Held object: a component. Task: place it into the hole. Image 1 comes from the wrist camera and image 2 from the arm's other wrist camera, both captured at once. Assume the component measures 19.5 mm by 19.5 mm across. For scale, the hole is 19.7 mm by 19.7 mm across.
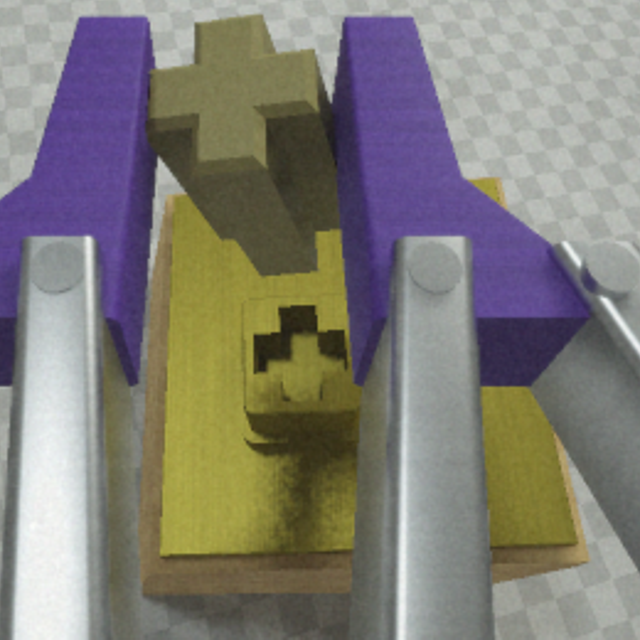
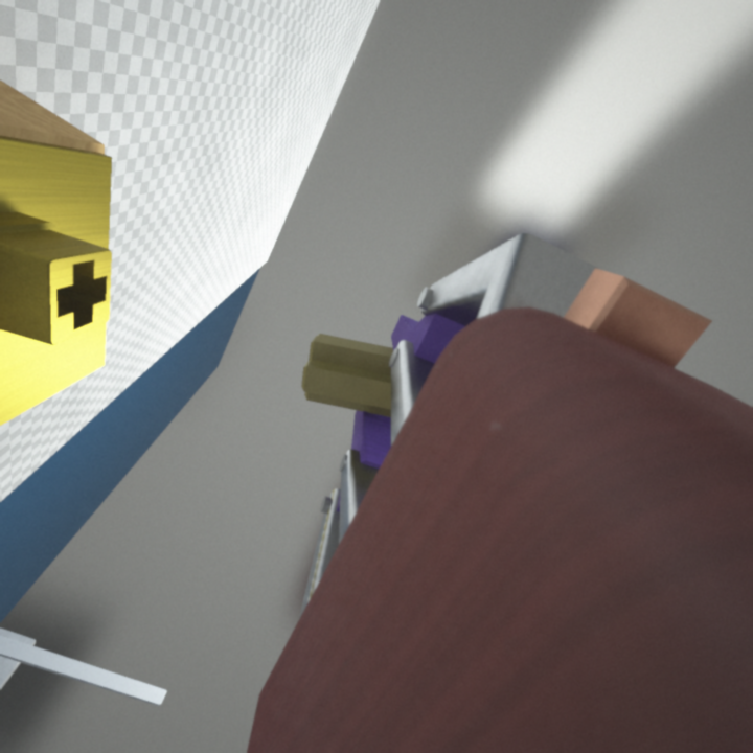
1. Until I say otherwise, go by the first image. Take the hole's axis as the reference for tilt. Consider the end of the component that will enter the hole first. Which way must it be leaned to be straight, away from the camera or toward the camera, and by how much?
Toward the camera, 4°
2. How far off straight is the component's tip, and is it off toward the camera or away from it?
4°, away from the camera
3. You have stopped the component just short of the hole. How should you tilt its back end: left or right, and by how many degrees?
Right, 9°
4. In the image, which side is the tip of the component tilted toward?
Right
